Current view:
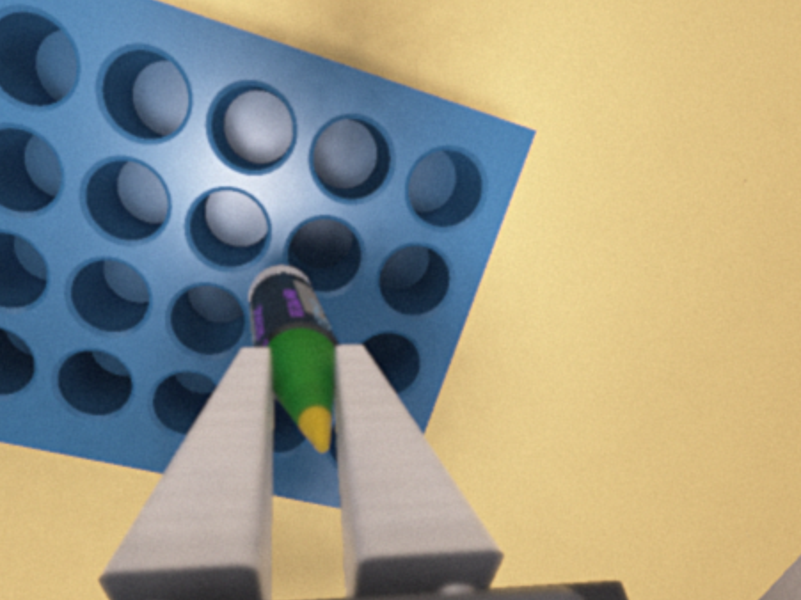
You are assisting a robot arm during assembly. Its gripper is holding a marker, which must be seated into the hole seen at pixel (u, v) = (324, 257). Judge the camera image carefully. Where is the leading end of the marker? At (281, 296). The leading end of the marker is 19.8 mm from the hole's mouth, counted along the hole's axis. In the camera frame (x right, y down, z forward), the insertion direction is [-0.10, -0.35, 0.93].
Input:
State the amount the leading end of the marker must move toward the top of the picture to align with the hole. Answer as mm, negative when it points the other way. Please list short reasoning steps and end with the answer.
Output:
Leading end at (281, 296), hole at (324, 257)
Gap along the axis ≈ 19.8 mm
Pushed straight in, it lands at (282, 279)
Its miss has a component of 20.8 px toward the bottom of the picture
Scale that way ≈ 3.15 px/mm
Offset = 20.8 / 3.15 = 6.6 mm
So: 6.6
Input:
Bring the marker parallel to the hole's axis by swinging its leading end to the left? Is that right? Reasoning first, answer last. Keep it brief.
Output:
Leading end at (281, 296)
50 mm back along its center line: (298, 359)
If it were straight, that would be at (275, 361)
The difference has a component of 23.3 px to the right
At about 4.89 px/mm, that's 23.3 / 4.89 = 4.8 mm
Its rear end leans asin(4.8 / 50) = 6° that way, so its leading end points to the left
So: no
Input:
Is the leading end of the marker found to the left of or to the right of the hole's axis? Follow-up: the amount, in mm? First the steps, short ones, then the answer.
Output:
Leading end at (281, 296), hole at (324, 257)
Gap along the axis ≈ 19.8 mm
Pushed straight in, it lands at (282, 279)
Its miss has a component of 43.1 px to the left
Scale that way ≈ 3.23 px/mm
Offset = 43.1 / 3.23 = 13.3 mm
So: left, 13.3 mm
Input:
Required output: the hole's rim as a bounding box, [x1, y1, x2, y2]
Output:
[287, 220, 361, 292]
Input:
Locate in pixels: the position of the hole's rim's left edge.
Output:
(287, 258)
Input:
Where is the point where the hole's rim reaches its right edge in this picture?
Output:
(361, 256)
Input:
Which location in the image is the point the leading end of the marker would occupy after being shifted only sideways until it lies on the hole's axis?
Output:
(327, 272)
